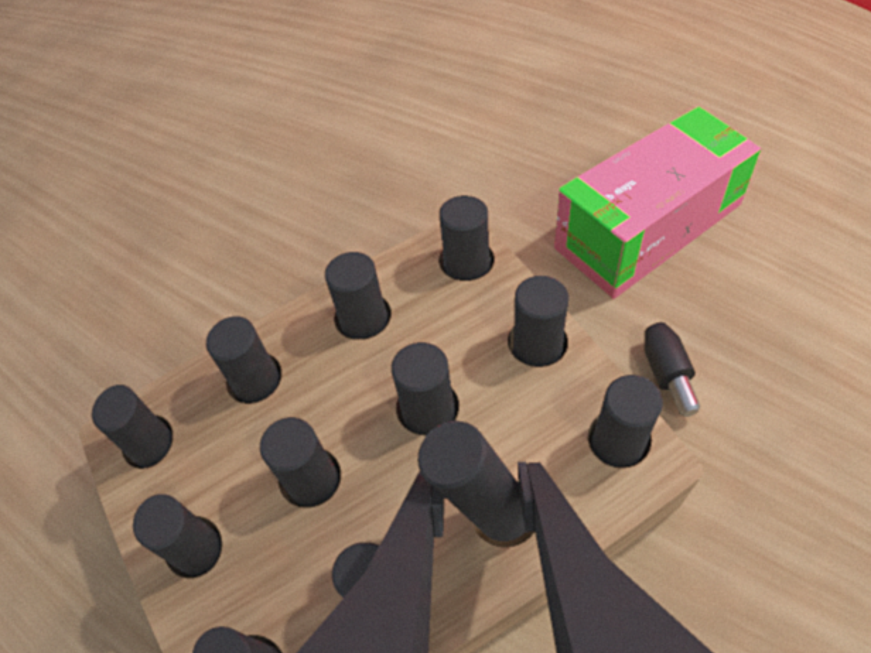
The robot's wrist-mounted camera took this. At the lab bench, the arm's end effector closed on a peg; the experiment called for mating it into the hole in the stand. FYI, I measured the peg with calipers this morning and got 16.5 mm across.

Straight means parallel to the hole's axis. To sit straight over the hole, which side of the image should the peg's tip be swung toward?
Left
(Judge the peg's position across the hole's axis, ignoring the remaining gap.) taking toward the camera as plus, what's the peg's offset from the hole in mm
+1.4 mm
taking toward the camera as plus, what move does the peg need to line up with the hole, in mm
-1.4 mm
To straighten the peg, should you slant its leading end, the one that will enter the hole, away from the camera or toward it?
toward
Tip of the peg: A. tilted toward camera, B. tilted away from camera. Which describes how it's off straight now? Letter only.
B
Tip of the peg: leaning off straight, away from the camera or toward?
Away
